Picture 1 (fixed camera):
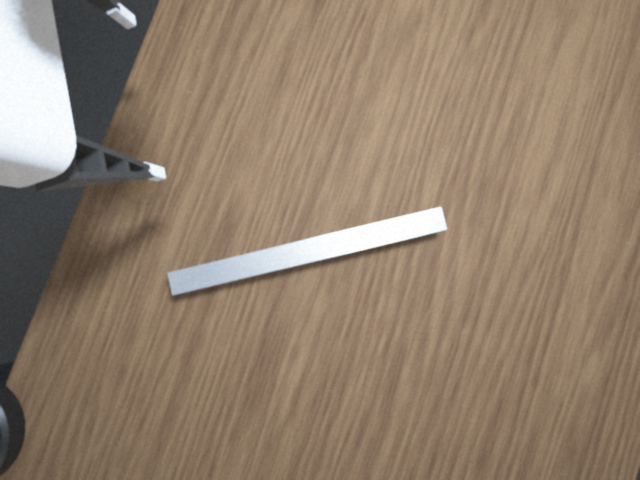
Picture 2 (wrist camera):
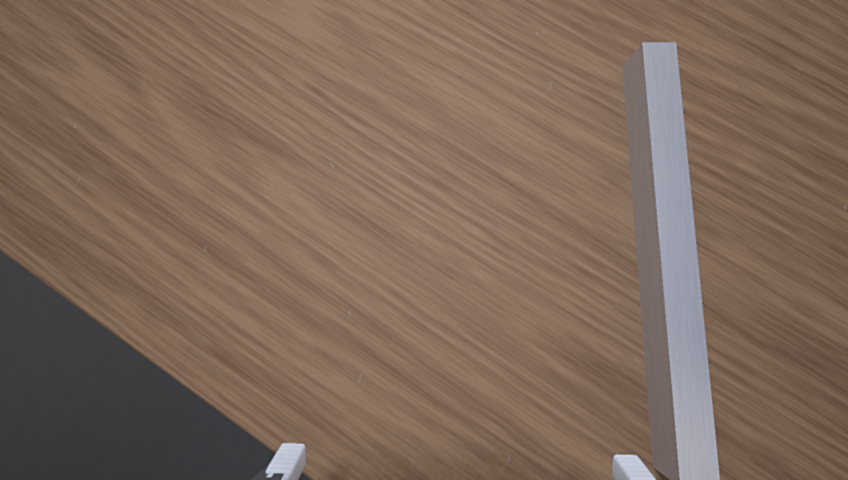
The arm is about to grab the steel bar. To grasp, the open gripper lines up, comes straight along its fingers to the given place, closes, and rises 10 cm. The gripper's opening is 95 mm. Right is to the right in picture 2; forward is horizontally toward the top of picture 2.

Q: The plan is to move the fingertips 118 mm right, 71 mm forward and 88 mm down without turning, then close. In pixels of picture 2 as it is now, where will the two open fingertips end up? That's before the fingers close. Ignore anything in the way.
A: [571, 259] and [745, 263]

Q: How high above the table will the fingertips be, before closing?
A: 3 mm

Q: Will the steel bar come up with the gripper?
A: Yes.
